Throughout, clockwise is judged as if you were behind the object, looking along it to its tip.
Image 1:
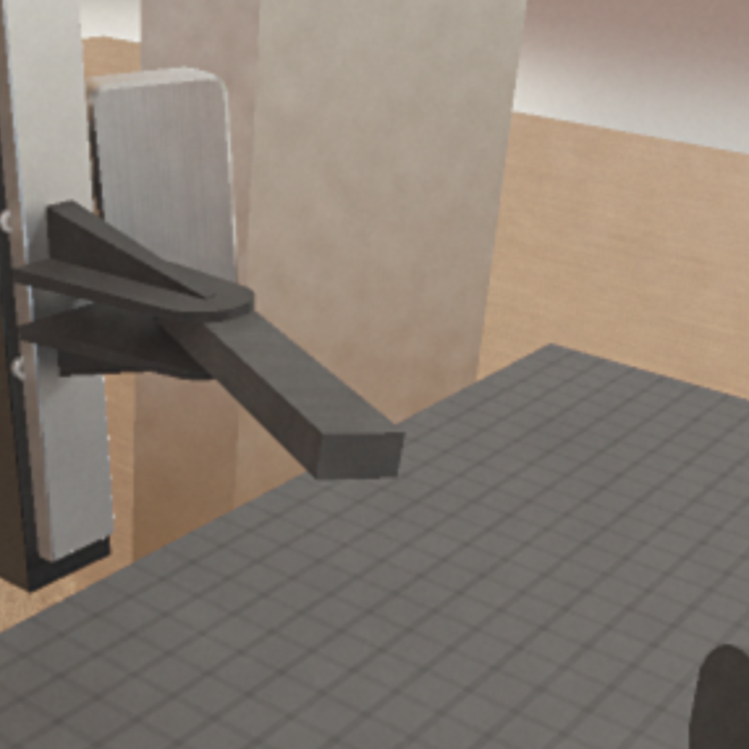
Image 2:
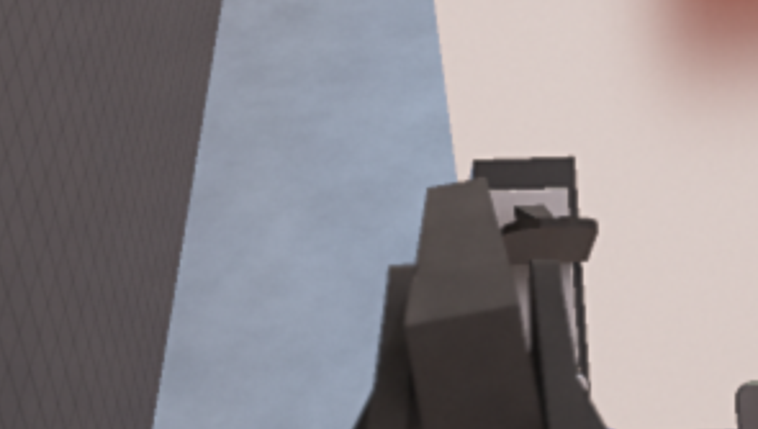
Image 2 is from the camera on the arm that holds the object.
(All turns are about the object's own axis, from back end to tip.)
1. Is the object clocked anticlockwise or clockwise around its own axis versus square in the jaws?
Anticlockwise
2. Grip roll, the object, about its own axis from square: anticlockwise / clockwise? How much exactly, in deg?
Anticlockwise, 9°
